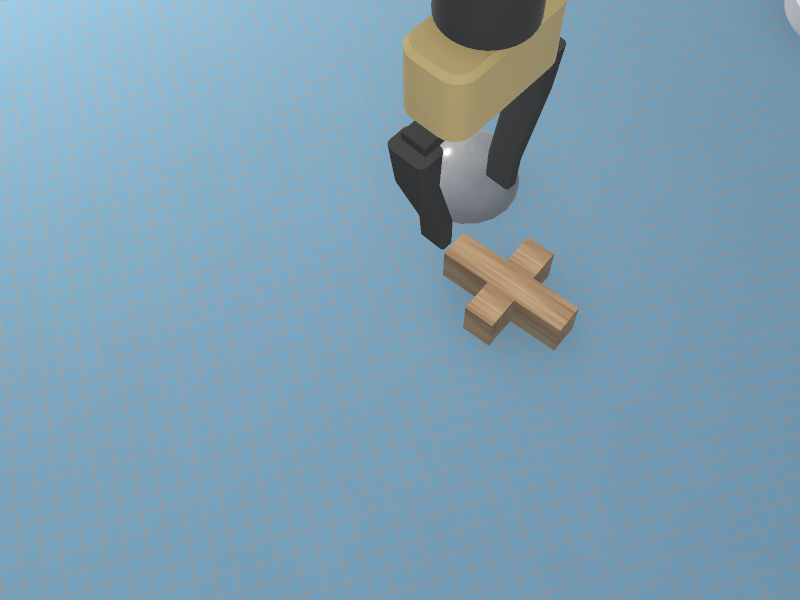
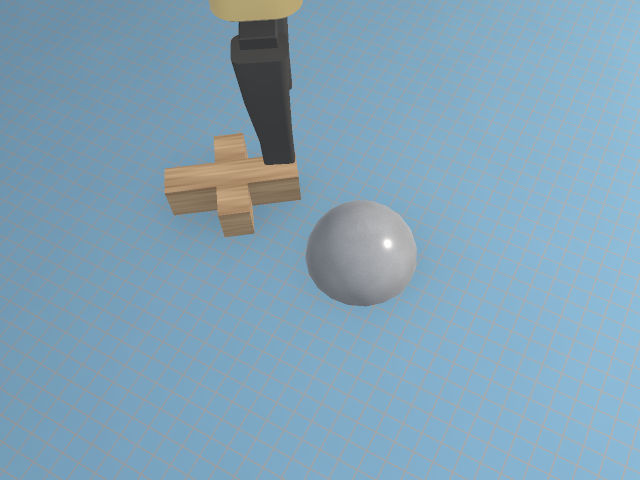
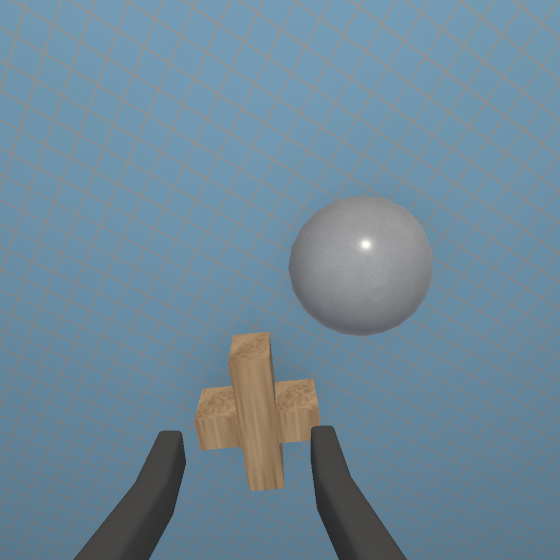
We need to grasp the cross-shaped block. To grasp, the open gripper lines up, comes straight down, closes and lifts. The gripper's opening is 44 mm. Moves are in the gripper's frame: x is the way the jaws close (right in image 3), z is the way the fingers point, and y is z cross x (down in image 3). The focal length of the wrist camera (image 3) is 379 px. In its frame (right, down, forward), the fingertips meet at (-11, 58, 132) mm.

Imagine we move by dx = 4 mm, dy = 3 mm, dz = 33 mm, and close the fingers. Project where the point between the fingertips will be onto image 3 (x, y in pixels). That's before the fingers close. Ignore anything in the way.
(261, 391)

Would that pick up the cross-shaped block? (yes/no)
no
